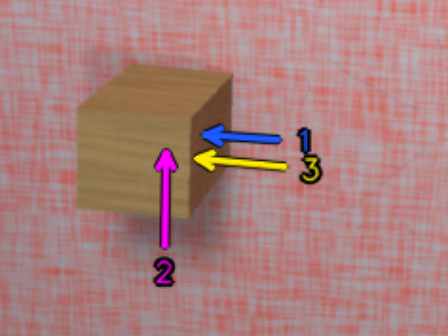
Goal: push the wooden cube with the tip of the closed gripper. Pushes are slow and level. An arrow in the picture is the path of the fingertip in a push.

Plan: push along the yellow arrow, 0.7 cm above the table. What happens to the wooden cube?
It slides, and turns clockwise by about 25° (seen from above).
